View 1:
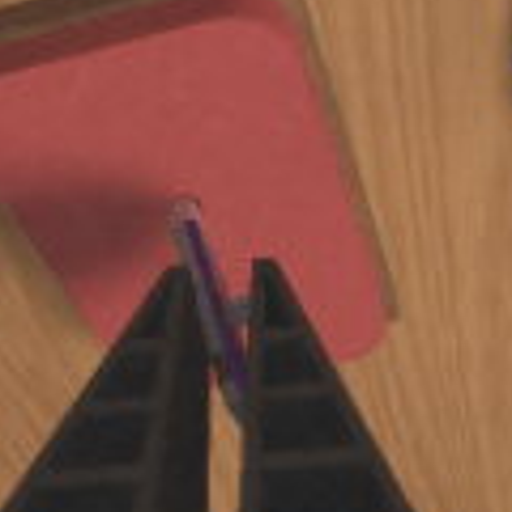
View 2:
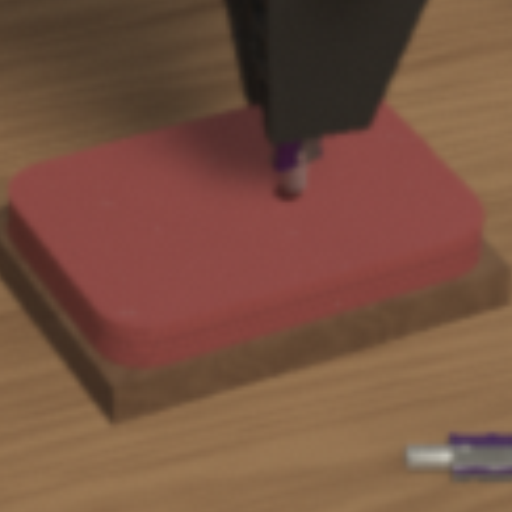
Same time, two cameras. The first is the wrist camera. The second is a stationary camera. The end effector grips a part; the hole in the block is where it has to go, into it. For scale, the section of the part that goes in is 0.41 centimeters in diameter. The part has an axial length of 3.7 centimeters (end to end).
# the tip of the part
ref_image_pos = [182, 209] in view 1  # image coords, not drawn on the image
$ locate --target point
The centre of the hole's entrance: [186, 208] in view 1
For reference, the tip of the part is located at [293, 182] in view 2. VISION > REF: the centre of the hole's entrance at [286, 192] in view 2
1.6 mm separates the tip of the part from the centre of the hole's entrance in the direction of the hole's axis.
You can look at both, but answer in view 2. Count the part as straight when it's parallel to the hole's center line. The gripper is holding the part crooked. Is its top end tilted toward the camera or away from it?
toward
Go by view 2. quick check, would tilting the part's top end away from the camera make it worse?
no
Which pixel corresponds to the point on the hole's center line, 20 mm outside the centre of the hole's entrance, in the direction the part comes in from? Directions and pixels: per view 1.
[177, 307]
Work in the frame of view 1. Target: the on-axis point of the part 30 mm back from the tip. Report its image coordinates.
[233, 368]
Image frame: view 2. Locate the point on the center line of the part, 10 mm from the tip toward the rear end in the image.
[296, 144]
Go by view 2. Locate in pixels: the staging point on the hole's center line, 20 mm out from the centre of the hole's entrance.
[291, 92]
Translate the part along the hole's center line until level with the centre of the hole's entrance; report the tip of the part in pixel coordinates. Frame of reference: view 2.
[293, 190]
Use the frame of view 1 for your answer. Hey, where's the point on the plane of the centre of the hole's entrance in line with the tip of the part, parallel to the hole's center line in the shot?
[183, 202]
